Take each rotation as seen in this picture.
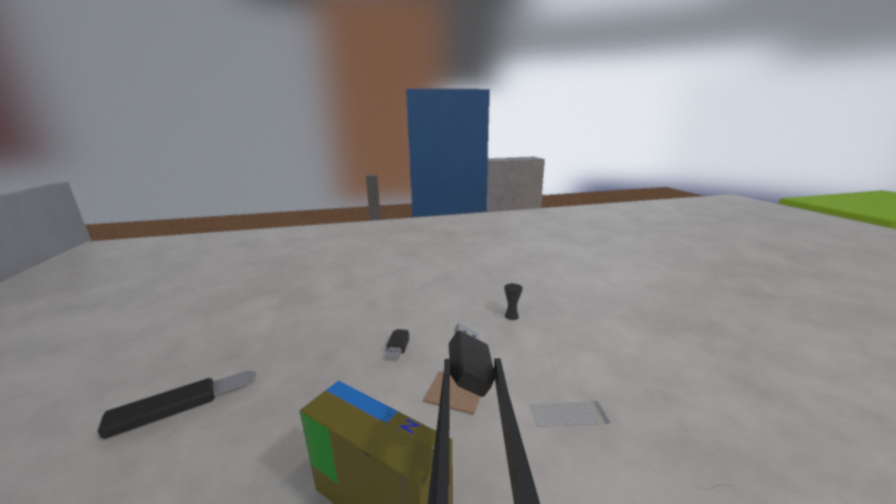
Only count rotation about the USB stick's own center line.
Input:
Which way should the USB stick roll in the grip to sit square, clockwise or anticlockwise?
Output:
Anticlockwise

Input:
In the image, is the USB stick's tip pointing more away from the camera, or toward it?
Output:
Away

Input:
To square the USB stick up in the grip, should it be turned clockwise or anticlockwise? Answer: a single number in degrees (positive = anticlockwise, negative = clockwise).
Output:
31
